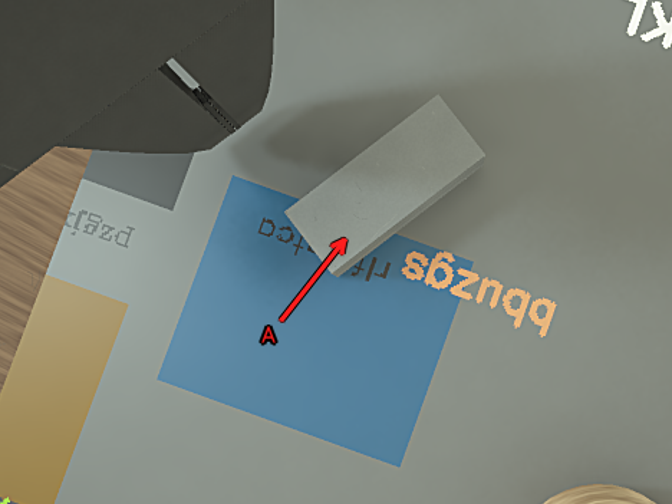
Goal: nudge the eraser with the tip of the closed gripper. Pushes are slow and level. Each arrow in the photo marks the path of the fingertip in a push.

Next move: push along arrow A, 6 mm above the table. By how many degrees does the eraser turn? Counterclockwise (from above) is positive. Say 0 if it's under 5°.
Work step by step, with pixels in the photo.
The push goes from [281, 319] to [344, 240].
In the photo, it goes mostly up.
The center of mass is at [386, 188].
The push's line passes through the center of mass.
Pushing up, through the center of mass, slides it with almost no turn.
Answer: 0
